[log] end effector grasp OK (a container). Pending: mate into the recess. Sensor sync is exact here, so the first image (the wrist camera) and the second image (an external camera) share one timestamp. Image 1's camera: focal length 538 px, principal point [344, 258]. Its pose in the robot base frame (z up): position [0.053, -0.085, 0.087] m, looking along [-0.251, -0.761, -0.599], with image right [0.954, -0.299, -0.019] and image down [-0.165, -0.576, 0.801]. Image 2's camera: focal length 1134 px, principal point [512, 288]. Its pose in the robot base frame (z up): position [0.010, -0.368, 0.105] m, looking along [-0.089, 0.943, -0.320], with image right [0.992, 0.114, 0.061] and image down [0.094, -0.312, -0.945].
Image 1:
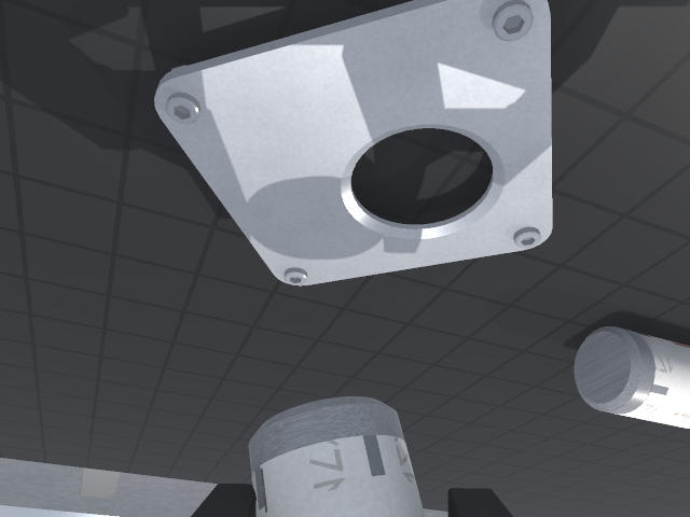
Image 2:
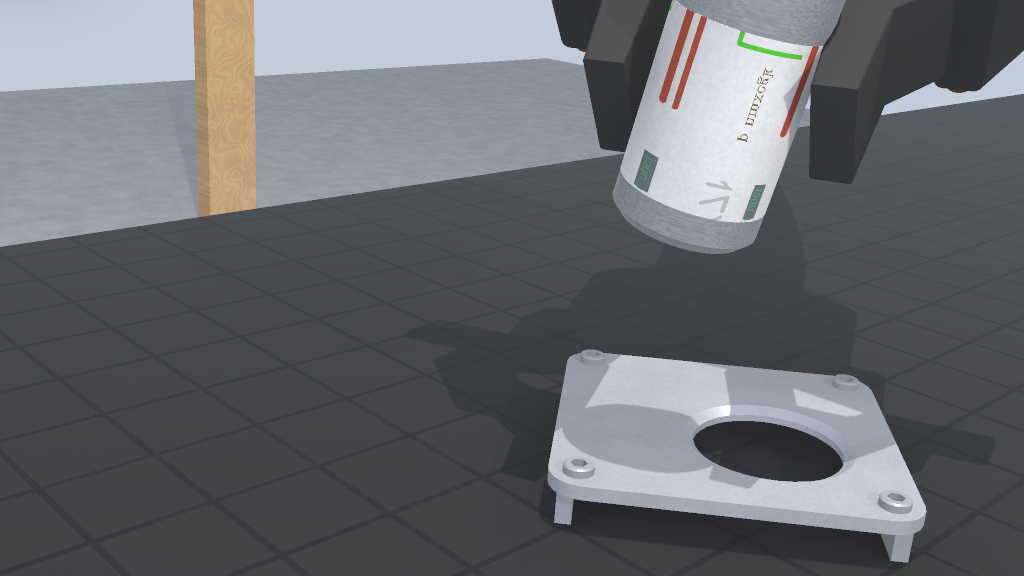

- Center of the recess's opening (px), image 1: [421, 188]
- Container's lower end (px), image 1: [322, 421]
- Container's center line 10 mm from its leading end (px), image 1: [333, 480]
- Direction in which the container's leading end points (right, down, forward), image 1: [-0.20, -0.81, 0.55]
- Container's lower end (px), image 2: [680, 224]
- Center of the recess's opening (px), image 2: [768, 440]
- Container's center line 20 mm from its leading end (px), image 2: [716, 119]
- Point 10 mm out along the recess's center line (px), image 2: [775, 393]
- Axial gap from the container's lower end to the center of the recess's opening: 43.5 mm
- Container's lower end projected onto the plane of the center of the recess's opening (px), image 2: [655, 445]
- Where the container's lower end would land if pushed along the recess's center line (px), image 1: [331, 230]
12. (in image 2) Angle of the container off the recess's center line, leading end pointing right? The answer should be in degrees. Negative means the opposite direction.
-12.0
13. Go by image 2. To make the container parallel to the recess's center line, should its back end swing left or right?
Left
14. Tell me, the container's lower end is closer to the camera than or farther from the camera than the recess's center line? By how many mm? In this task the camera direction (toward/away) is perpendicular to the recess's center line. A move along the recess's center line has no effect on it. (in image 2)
9.8 mm closer
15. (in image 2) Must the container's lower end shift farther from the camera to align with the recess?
Yes
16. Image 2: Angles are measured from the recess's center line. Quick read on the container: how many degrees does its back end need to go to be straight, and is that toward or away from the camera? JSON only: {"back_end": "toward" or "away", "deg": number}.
{"back_end": "away", "deg": 5.3}
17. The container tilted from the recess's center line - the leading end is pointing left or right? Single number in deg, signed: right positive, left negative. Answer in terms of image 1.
-12.6
